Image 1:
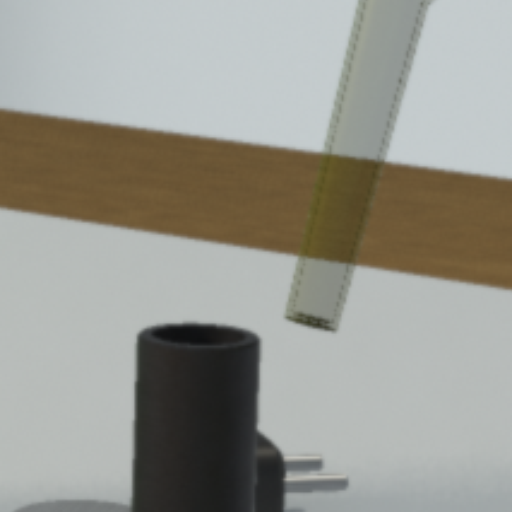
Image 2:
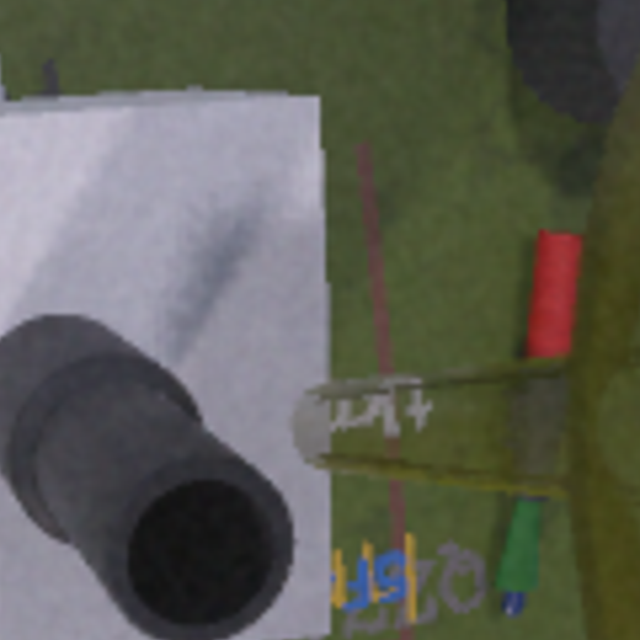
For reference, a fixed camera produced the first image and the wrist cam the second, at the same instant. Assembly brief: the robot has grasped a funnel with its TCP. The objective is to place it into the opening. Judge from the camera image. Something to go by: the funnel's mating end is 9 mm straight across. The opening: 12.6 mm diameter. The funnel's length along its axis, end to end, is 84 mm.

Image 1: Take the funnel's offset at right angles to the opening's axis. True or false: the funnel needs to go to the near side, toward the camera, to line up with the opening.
False
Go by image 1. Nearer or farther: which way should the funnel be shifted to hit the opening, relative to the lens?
Farther
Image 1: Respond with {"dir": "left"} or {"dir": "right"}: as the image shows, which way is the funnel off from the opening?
{"dir": "right"}
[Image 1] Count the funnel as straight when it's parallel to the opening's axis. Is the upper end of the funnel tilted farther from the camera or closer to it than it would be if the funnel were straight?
farther
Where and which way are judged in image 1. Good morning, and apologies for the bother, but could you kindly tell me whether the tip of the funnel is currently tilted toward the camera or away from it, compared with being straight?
Toward
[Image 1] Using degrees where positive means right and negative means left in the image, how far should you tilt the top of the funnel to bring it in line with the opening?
-12°
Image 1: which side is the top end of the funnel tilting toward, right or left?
right
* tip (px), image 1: (310, 324)
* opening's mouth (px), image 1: (199, 335)
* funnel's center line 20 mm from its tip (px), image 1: (348, 176)
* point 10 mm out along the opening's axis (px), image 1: (201, 260)
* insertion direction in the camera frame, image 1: [-0.04, 0.98, 0.19]
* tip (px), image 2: (332, 426)
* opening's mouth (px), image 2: (201, 554)
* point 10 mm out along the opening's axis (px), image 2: (237, 592)
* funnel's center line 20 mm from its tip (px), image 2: (449, 426)
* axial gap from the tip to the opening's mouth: 2.3 mm
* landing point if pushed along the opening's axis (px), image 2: (322, 420)
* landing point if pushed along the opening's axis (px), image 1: (309, 341)
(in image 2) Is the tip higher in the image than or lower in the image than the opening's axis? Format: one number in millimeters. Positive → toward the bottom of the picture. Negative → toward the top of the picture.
-10.9
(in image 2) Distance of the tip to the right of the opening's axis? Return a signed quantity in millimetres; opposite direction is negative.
9.8
